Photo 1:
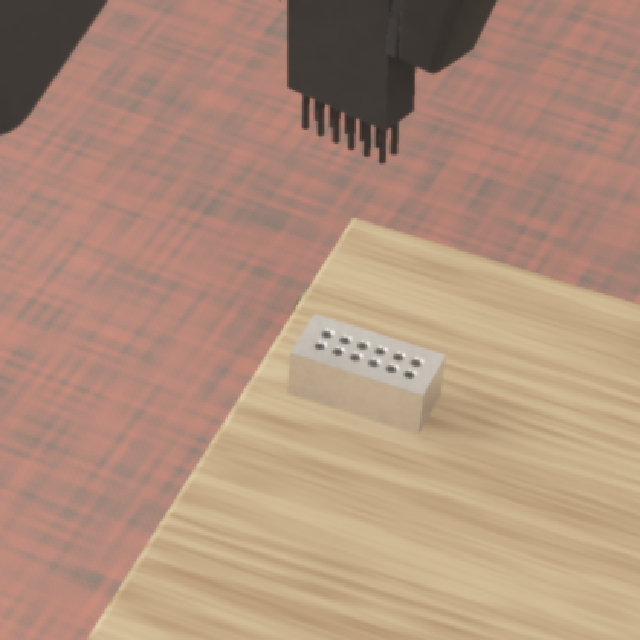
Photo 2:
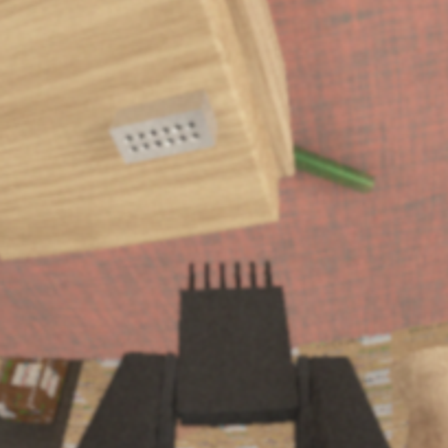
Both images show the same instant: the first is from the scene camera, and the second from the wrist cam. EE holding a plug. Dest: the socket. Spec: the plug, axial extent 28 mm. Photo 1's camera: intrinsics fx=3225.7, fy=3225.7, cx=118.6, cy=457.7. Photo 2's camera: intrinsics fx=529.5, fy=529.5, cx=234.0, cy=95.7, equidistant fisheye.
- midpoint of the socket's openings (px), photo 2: (161,137)
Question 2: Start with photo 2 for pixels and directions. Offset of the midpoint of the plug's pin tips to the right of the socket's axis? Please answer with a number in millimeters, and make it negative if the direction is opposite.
15.4
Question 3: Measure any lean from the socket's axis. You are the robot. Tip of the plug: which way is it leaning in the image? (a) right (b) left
b
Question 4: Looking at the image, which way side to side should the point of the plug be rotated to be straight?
Right
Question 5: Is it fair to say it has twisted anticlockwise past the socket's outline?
No
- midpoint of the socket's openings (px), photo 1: (368,353)
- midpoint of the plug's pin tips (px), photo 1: (349,140)
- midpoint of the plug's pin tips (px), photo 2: (229,268)
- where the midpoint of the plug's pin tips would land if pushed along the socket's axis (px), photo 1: (337,266)
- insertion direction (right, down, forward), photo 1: [-0.02, 0.71, 0.70]
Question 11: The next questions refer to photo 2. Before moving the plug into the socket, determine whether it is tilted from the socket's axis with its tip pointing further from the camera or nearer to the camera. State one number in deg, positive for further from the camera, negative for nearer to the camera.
0
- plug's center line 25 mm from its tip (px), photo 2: (237,401)
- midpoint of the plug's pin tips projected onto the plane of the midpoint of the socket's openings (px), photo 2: (234,185)
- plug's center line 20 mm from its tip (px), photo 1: (352,10)
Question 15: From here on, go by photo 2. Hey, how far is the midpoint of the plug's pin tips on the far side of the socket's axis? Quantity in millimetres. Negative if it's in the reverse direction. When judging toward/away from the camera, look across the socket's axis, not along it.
9.1
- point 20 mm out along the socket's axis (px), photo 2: (143,209)
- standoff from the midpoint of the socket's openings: 21.9 mm
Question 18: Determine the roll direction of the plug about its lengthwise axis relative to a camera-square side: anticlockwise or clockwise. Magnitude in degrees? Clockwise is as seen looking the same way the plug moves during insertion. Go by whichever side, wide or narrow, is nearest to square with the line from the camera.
clockwise, 2°
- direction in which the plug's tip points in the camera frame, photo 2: [-0.05, -0.53, 0.85]
